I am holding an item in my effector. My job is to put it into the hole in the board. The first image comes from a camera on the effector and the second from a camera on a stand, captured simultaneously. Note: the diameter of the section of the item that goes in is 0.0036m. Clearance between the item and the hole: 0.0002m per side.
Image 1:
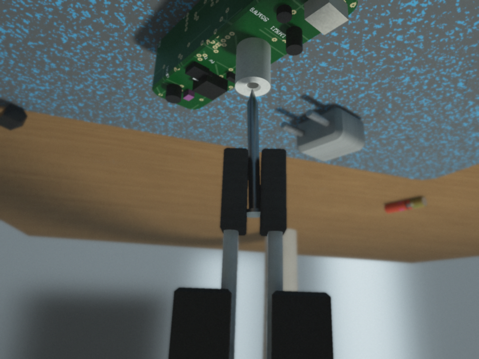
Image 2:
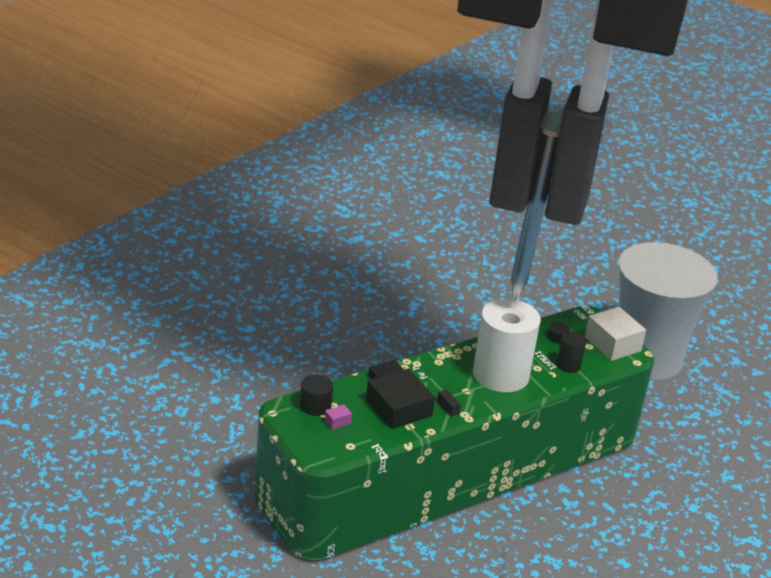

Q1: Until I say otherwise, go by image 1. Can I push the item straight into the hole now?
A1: Not yet. Swing the item's rear end 2° to the left, pivoting on its tip. Shift the item 2 mm further from the camera. Then guide it straight in.
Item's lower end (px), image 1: (252, 89)
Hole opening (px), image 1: (252, 87)
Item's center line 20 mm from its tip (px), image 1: (253, 146)
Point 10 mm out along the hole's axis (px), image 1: (252, 113)
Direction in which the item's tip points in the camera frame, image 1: [-0.01, -0.95, 0.31]
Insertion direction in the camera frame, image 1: [0.03, -0.95, 0.31]
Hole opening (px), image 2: (511, 315)
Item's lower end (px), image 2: (514, 300)
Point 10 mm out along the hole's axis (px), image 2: (518, 275)
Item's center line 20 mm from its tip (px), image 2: (533, 218)
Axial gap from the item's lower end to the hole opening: 2 mm
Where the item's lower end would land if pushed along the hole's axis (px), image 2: (513, 309)
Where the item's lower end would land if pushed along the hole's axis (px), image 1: (252, 83)
